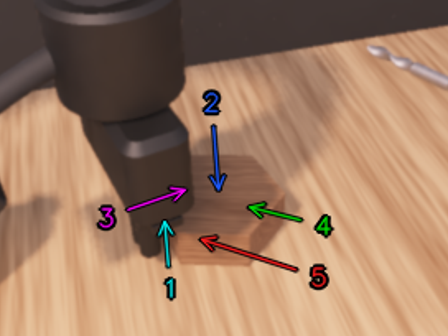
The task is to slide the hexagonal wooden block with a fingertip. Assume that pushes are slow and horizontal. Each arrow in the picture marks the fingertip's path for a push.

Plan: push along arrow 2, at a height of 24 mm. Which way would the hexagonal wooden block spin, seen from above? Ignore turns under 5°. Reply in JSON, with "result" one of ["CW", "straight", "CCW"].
{"result": "straight"}
